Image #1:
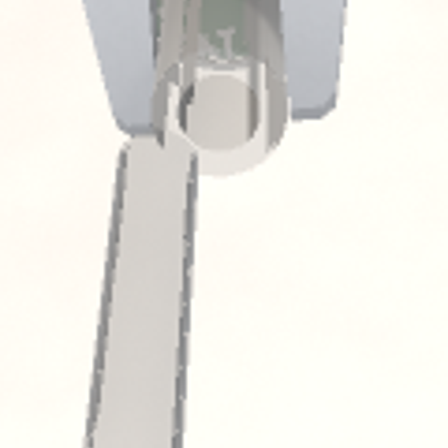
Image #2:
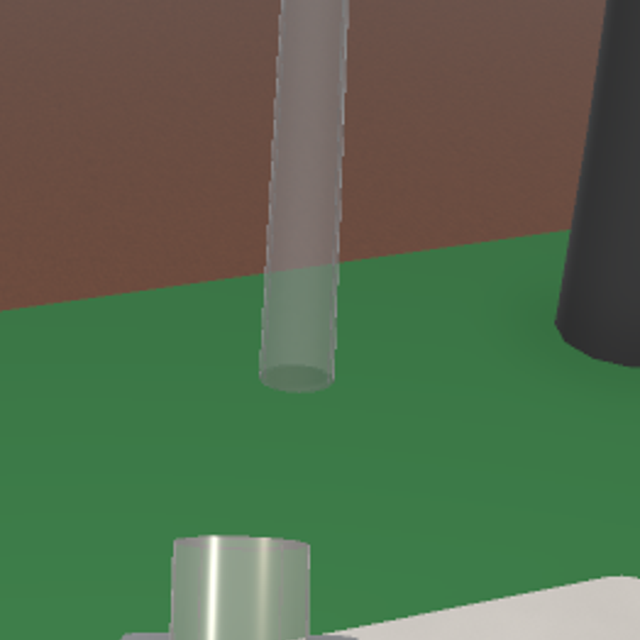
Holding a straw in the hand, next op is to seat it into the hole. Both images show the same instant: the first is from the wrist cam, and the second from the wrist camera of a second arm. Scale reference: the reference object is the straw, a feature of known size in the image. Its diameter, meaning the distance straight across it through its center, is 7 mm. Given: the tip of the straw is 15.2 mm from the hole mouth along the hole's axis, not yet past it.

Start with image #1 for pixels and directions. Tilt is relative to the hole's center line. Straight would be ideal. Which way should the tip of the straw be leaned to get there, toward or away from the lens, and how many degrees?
Away from the lens, 9°
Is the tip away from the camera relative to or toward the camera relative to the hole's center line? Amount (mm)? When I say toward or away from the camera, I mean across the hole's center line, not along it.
0.9 mm toward
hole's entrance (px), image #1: (218, 113)
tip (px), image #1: (158, 164)
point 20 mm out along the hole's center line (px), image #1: (215, 200)
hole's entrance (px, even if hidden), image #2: (241, 543)
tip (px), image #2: (296, 379)
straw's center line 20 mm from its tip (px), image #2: (305, 189)
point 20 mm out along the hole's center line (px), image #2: (247, 334)
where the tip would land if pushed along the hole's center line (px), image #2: (293, 542)
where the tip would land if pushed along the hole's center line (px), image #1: (165, 101)
